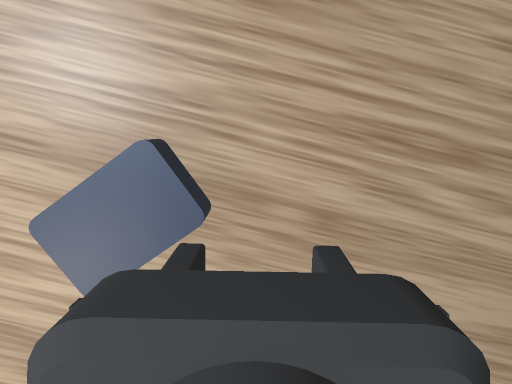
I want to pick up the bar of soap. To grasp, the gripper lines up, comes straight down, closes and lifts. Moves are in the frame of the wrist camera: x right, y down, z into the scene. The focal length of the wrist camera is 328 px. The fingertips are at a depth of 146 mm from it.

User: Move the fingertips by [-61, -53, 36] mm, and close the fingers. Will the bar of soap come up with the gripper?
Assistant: No

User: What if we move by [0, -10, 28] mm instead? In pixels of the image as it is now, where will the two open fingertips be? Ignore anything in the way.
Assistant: [213, 229] and [301, 231]
